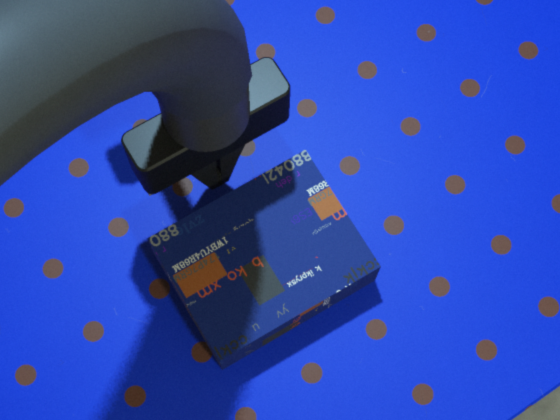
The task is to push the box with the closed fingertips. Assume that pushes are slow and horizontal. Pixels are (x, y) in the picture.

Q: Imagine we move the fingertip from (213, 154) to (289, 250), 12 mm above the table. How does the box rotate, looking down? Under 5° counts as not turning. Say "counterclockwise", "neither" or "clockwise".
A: clockwise
